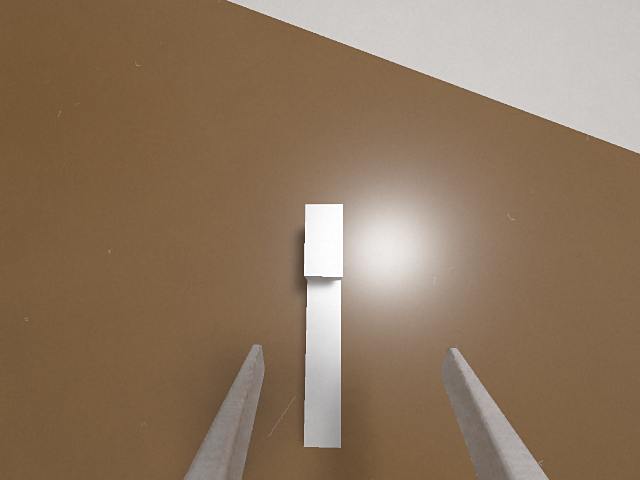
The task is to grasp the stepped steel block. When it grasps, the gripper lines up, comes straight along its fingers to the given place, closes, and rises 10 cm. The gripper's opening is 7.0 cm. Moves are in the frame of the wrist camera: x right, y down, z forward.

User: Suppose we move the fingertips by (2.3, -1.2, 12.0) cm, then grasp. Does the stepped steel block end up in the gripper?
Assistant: No.
